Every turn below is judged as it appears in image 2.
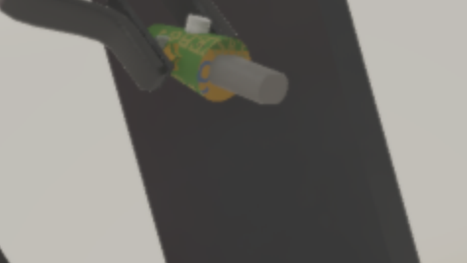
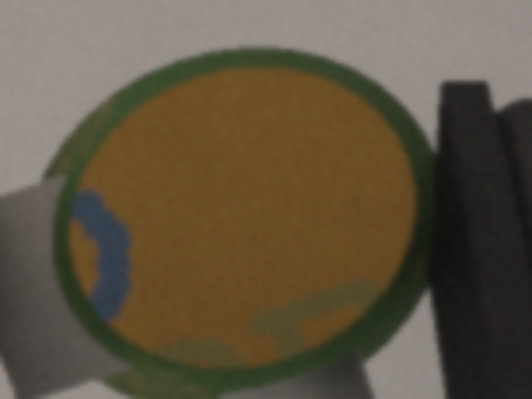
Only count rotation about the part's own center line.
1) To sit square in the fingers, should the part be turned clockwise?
Yes
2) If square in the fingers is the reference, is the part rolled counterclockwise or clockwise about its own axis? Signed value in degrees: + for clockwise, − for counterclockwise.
-19
